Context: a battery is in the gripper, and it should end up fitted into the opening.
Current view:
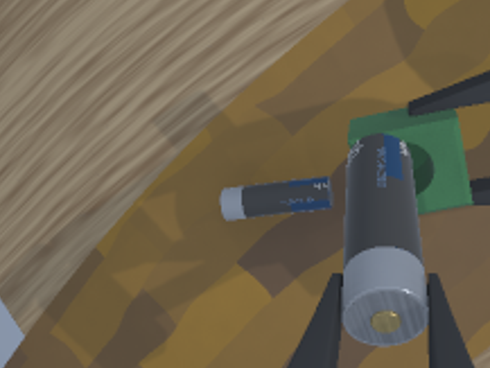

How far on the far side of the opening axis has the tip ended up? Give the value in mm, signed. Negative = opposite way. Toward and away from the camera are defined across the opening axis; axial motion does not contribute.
-8.4
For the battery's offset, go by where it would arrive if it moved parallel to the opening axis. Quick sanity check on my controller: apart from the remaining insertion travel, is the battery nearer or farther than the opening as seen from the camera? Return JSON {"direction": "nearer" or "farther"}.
{"direction": "nearer"}
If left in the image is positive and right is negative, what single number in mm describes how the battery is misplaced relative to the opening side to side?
+7.8 mm
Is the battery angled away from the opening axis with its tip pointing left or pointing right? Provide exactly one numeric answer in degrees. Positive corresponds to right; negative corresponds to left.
-1
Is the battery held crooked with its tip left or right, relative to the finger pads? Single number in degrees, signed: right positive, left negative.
-3
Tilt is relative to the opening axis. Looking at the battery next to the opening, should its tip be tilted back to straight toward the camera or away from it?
Its tip should be tilted back away from the camera.
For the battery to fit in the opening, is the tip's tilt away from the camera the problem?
No
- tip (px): [379, 160]
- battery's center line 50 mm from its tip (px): [383, 262]
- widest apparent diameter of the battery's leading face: 64 px
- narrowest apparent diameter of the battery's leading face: 53 px
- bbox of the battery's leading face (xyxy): [347, 133, 411, 186]
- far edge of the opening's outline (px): [404, 198]
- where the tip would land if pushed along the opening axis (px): [379, 150]
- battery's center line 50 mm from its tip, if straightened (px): [379, 240]
